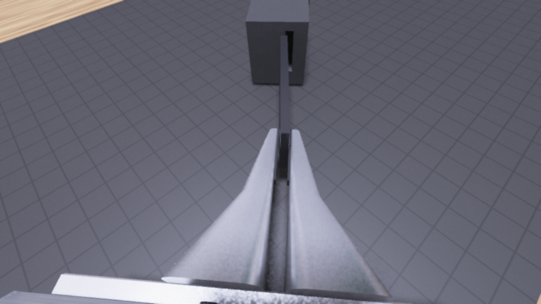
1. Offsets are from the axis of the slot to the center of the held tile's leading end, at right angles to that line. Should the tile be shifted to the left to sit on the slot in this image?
No
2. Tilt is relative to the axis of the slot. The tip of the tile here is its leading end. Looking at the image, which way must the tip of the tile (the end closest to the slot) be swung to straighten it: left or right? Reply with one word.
right
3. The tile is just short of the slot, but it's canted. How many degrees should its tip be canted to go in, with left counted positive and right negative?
-3.3°
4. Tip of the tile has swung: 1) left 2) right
1
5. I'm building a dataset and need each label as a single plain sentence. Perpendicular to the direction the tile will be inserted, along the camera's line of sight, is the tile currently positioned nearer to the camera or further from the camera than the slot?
It is positioned nearer to the camera.
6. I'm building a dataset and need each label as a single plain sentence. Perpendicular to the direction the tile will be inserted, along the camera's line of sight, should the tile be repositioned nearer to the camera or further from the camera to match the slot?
It should be repositioned further from the camera.
